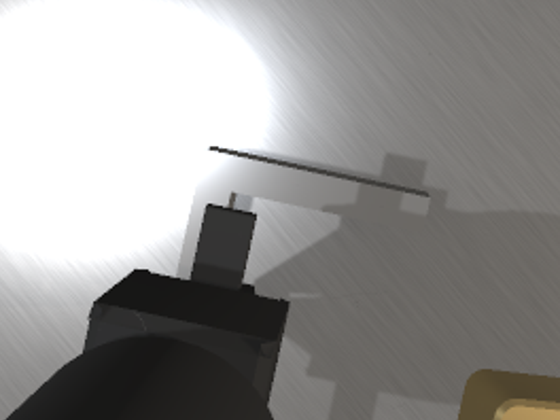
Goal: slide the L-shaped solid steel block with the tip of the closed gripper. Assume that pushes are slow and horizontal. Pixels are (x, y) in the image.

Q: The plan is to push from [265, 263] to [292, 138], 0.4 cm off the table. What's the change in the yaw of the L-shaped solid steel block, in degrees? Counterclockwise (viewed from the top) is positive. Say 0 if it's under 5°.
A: 0
